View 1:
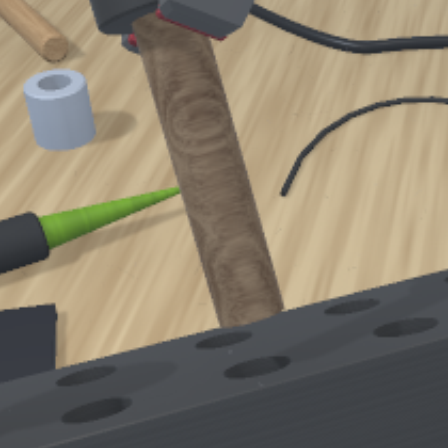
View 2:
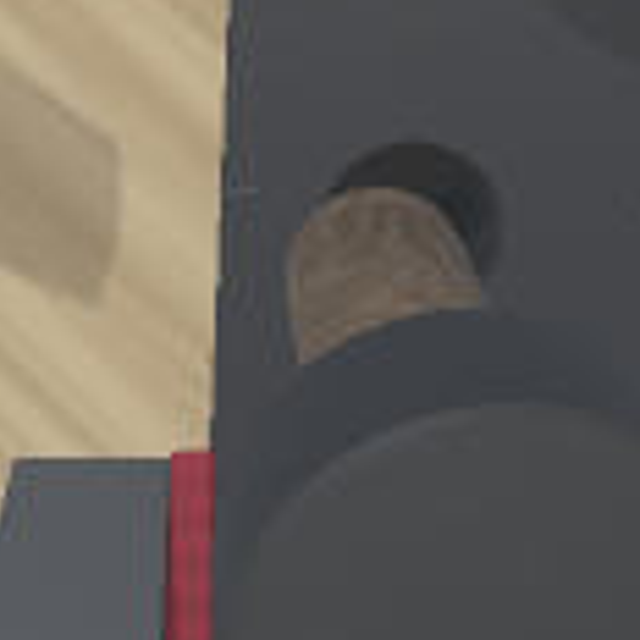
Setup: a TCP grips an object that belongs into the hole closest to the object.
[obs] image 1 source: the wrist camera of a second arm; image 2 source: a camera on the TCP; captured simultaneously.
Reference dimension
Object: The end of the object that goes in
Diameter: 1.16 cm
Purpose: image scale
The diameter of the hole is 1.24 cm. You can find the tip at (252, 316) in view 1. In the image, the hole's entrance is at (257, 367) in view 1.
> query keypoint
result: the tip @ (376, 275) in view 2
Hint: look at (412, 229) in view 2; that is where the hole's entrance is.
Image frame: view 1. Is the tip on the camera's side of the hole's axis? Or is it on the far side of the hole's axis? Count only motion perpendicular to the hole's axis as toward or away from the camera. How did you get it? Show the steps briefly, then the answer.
View 1: tip at (252, 316), hole at (257, 367)
View 2: tip at (376, 275), hole at (412, 229)
Let g be the gap along the axis, d the offset away from view 1's camera, and s the offset to the right in view 1
s ≈ 0.9 mm
In view 1 it looks 8.6 mm out along the axis: 0.97 g + 0.25 d = 8.6
In view 2 it looks -2.7 mm across the axis (right is positive): 0.91 d - 0.41 s = -2.7
Solving: g = 9.5 mm, d = -2.6 mm
Final answer: camera's side
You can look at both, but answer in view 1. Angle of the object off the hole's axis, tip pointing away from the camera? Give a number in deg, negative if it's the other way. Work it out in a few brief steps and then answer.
If it were straight, the object would be seen about 79° from end-on
It's seen about 80° from end-on
Its back end leans 80 - 79 = 1° away from the camera, so its tip points towards the camera
Final answer: -1
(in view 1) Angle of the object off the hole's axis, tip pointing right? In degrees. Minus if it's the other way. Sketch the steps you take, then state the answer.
Tip at (252, 316)
30 mm back along its center line: (203, 143)
If it were straight, that would be at (214, 140)
The difference has a component of 12.0 px left
At about 6.09 px/mm, that's 12.0 / 6.09 = 2.0 mm
Its back end leans asin(2.0 / 30) = 4° that way, so its tip points right
Final answer: 4
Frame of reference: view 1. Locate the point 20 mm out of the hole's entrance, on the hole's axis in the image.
(233, 256)
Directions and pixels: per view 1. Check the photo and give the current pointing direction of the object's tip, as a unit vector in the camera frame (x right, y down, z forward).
[0.26, 0.95, 0.18]
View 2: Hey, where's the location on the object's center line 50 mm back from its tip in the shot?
(459, 535)
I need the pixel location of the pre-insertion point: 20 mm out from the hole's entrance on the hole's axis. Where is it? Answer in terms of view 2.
(428, 320)
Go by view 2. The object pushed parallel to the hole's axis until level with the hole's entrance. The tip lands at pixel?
(371, 234)
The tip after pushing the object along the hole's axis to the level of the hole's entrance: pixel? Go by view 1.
(263, 369)
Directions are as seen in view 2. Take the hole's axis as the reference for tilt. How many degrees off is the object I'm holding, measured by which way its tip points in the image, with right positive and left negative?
-3°
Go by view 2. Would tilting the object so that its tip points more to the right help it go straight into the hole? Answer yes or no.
yes
